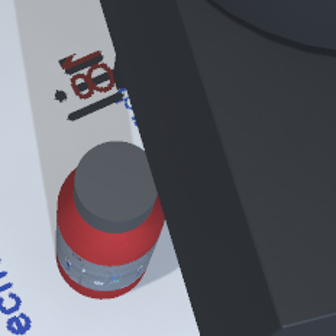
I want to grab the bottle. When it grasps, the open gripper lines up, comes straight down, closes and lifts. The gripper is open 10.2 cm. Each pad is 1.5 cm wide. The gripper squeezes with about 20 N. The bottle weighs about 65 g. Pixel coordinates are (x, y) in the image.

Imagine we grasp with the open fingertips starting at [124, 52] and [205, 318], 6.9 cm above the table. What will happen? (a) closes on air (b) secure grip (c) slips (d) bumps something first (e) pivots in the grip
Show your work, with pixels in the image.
Way in: clear.
The fingers overlap it by 2.0 cm from their tips.
They meet a corner or a slope.
That's too steep for friction to hold.
Answer: c
